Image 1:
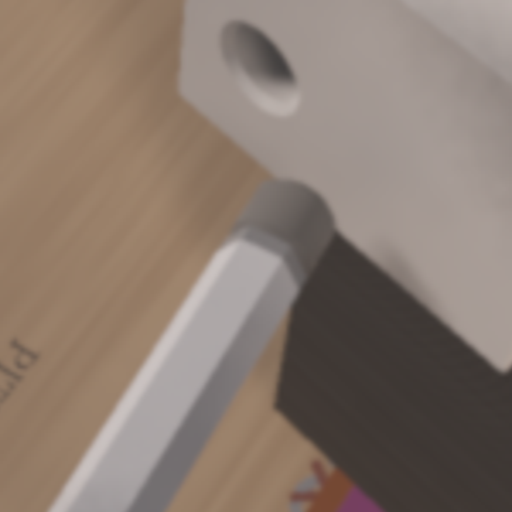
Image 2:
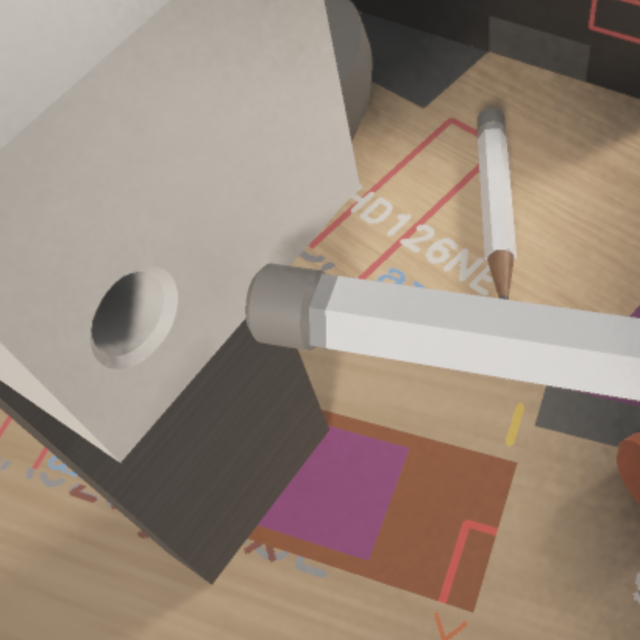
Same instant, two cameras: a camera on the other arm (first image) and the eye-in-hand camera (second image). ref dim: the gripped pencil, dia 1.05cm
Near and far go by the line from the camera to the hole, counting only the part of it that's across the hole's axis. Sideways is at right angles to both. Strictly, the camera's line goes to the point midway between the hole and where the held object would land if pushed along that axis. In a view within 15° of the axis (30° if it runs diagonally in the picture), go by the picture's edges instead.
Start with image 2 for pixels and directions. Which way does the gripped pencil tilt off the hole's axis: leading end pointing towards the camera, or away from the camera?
towards
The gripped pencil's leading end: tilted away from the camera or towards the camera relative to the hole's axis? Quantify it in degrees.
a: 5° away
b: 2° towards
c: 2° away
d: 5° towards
d
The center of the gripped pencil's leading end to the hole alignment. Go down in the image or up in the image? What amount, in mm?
down, 9.3 mm
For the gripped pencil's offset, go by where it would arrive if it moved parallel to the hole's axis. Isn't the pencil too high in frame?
Yes
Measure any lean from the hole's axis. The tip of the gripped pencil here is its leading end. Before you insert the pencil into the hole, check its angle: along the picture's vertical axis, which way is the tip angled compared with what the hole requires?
Down
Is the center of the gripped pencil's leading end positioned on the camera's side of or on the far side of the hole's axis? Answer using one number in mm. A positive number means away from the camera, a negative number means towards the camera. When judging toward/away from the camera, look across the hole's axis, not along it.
13.2
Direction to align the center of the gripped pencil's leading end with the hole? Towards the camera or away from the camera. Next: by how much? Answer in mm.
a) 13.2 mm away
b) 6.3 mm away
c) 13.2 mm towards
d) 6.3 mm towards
c
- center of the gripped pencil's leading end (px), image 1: (299, 204)
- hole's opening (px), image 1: (258, 68)
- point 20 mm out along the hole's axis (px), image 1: (135, 156)
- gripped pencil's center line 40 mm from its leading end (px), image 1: (137, 464)
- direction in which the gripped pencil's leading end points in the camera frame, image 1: [0.50, -0.65, 0.57]
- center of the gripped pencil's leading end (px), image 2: (259, 302)
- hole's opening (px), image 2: (136, 318)
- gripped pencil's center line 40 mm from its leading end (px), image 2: (568, 349)
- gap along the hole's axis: 5.4 mm
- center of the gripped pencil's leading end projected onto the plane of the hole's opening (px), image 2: (229, 285)
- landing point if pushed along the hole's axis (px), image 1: (330, 180)
